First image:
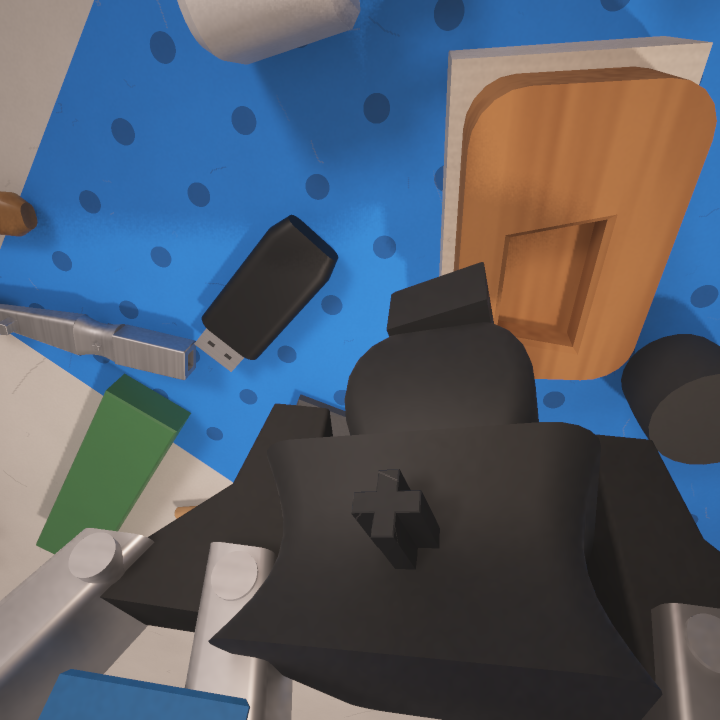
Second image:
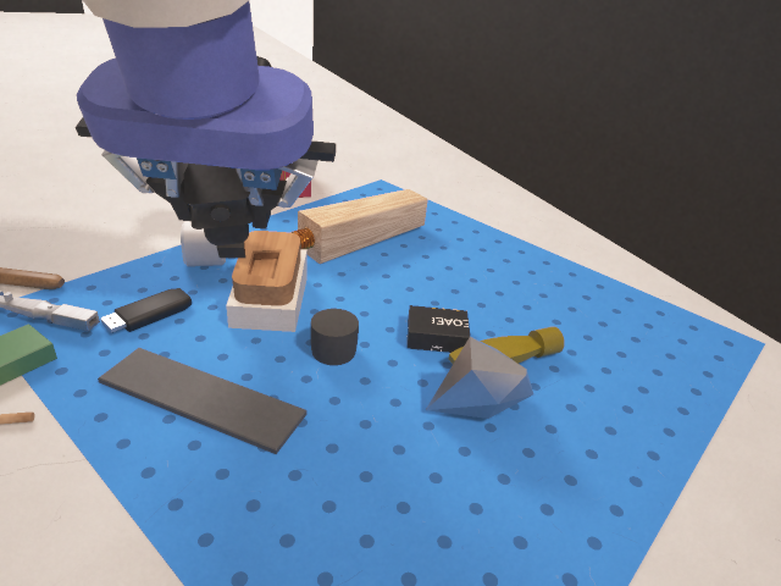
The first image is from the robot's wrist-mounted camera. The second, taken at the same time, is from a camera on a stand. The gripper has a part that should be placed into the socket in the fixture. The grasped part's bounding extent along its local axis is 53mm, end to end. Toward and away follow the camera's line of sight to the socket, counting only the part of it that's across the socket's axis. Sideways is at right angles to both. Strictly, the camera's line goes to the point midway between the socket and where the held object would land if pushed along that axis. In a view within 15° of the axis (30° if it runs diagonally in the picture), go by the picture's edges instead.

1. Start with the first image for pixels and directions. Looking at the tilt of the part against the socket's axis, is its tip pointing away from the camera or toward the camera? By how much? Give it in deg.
toward, 10°

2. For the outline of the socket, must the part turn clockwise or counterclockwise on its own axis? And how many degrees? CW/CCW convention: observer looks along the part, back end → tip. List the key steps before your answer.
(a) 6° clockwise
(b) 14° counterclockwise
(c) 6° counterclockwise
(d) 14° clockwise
Across its tip, its midline runs from (409, 333) to (491, 321)
Matched to the socket, that would run from (408, 326) to (491, 328)
So it's rolled about 14° counterclockwise
So: d

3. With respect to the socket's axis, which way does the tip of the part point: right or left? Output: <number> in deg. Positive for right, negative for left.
4
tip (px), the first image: (449, 327)
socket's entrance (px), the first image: (546, 291)
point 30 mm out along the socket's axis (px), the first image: (587, 398)
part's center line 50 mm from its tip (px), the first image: (446, 665)
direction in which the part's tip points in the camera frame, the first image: [0.13, -0.74, 0.66]
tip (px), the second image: (231, 244)
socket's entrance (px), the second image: (263, 262)
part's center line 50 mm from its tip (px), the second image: (216, 179)
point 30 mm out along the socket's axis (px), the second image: (260, 222)
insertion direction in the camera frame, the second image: [-0.08, 0.75, 0.65]
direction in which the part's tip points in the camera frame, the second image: [-0.06, 0.63, 0.78]
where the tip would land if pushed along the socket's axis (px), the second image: (233, 261)
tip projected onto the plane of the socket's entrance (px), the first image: (447, 291)

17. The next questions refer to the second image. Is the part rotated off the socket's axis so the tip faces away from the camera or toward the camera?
away

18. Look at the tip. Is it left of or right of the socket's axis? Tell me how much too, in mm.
left, 17.9 mm

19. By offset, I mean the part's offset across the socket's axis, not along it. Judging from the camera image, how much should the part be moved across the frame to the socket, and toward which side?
17.9 mm toward the right
